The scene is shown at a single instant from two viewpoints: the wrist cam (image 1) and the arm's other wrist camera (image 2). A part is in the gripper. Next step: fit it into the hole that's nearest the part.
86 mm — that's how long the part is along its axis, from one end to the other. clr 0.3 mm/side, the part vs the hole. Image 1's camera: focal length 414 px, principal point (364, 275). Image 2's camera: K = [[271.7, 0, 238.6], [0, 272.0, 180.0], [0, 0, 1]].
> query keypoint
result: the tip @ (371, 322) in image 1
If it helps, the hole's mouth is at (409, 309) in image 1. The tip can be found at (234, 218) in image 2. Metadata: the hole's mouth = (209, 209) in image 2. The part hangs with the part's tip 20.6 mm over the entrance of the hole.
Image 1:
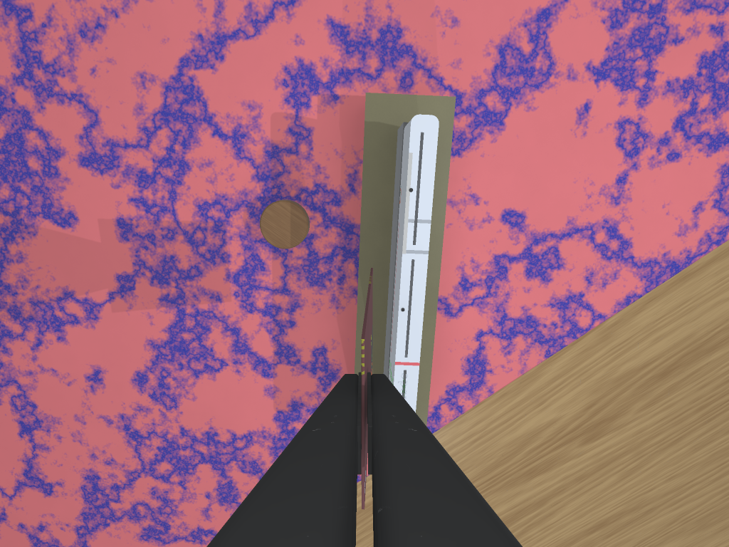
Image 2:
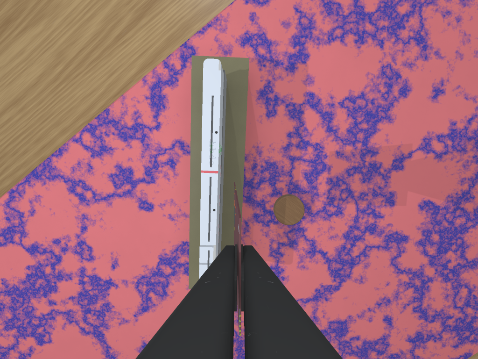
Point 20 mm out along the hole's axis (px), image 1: (413, 323)
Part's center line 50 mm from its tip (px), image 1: (367, 370)
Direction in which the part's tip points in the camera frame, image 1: [0.05, -0.24, 0.97]
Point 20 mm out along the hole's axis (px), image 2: (206, 217)
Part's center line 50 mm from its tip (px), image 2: (237, 245)
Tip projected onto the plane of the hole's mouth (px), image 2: (234, 210)
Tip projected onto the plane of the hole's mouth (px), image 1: (371, 308)
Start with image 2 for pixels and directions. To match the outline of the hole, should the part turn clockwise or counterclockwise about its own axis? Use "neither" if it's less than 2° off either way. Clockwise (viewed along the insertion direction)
Clockwise
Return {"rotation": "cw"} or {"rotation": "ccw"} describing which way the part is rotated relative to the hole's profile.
{"rotation": "ccw"}
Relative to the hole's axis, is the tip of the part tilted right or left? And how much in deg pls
Left, 2°
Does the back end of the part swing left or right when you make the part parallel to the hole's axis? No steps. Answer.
Left
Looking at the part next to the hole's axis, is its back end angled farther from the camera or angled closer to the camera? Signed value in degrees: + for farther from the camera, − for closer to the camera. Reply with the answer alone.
-1
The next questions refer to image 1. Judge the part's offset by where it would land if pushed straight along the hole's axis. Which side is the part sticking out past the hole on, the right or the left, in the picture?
left
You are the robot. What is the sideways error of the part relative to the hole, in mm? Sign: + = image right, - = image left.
-19.9 mm
